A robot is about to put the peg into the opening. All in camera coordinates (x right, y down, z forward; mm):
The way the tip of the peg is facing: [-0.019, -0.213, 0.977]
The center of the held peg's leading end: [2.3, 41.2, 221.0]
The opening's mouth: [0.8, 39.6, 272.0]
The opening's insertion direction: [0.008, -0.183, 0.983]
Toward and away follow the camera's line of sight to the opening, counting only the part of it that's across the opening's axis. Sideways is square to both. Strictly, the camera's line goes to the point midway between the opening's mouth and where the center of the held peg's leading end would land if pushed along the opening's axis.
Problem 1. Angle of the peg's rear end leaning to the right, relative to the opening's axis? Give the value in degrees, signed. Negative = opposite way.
2

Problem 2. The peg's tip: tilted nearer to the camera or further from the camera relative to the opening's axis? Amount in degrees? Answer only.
nearer, 2 degrees

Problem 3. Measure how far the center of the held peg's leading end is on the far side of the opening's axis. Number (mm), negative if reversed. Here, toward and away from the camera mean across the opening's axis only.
-7.8

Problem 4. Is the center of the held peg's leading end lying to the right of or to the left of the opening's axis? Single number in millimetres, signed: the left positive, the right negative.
-2.0
